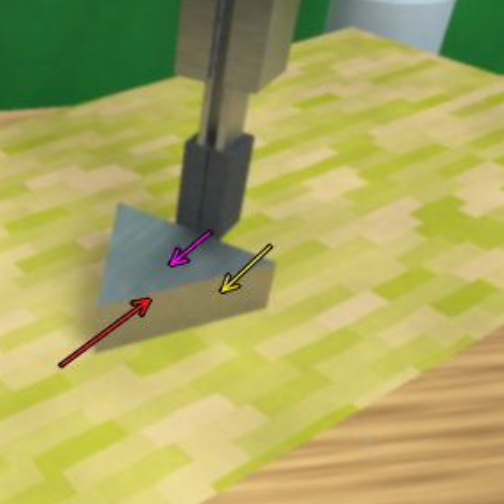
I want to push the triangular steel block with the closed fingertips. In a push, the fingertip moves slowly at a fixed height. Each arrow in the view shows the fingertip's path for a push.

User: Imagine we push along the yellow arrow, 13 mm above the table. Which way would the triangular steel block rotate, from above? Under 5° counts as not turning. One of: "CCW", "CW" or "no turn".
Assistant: CW
